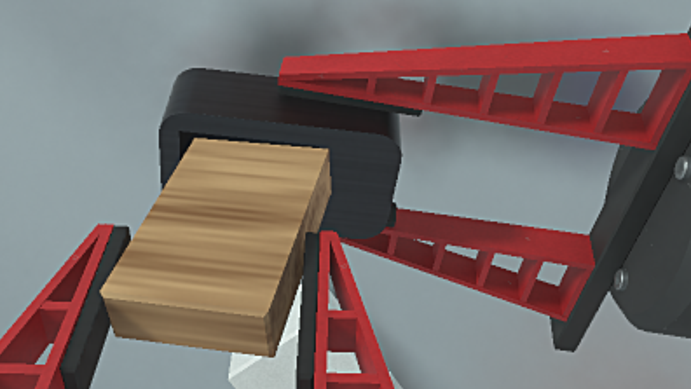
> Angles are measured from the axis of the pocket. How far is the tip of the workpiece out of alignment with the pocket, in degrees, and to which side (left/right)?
11 degrees, right

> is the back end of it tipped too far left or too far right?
left

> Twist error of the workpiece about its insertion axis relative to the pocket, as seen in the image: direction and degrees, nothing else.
counterclockwise 10°

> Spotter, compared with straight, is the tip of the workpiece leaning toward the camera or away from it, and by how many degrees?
Away from the camera, 2°

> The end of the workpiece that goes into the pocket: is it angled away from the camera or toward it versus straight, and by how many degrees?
Away from the camera, 2°

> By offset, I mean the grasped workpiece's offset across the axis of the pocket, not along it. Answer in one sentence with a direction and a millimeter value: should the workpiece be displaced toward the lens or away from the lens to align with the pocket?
It should be displaced 11.5 mm away from the lens.

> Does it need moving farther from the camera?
Yes.

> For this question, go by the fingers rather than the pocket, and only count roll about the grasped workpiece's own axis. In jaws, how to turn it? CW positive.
+5°

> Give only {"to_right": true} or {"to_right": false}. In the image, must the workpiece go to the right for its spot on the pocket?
{"to_right": false}
